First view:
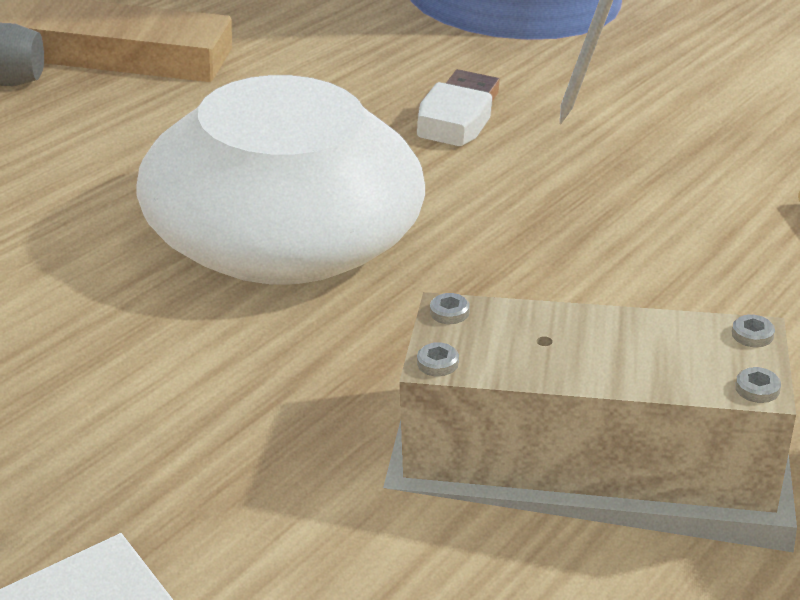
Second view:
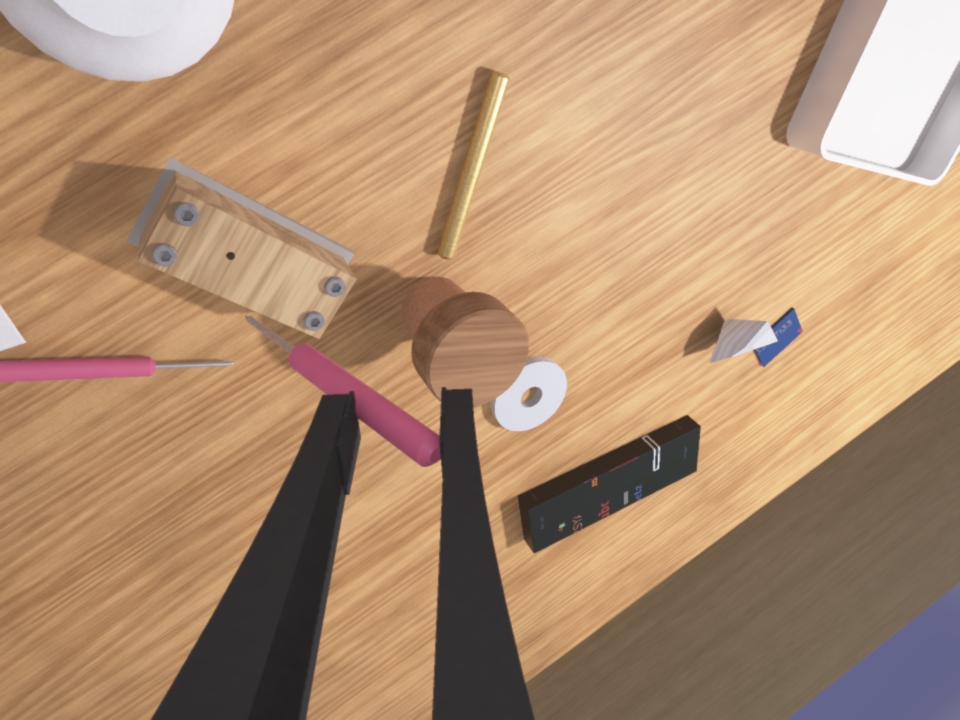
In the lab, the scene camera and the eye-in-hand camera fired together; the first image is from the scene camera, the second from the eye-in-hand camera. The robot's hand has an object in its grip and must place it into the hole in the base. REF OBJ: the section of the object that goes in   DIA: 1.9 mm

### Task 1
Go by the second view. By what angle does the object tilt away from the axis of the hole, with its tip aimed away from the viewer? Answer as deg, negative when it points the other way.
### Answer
-1

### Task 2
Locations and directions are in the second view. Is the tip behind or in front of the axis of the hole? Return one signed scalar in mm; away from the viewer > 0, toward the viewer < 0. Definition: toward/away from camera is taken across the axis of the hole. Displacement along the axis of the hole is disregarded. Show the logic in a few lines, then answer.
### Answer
The second view: tip at (245, 316), hole at (230, 256)
The first view: tip at (560, 124), hole at (544, 341)
Let g be the gap along the axis, d the offset away from the second view's camera, and s the offset to the right in the second view
s ≈ 0.0 mm
In the second view it looks 16.0 mm out along the axis: 0.35 g + 0.94 d = 16.0
In the first view it looks 32.0 mm out along the axis: 0.8 g - 0.49 d + 0.36 s = 32.0
Solving: g = 41.1 mm, d = 1.7 mm
Answer: 1.7

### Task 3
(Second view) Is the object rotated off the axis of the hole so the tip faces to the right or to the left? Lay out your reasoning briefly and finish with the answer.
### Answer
Tip at (245, 316)
50 mm back along its center line: (351, 393)
If it were straight, that would be at (270, 418)
The difference has a component of 85.6 px to the right
At about 4.83 px/mm, that's 85.6 / 4.83 = 17.7 mm
Its tail end leans asin(17.7 / 50) = 21° that way, so its tip points to the left
Answer: Left
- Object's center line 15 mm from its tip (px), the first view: (596, 27)
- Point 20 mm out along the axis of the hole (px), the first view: (548, 240)
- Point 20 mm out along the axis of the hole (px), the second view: (236, 280)
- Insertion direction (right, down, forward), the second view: [-0.38, -0.47, 0.80]
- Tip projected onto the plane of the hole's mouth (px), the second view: (231, 260)
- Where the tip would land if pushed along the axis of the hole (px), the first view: (549, 346)
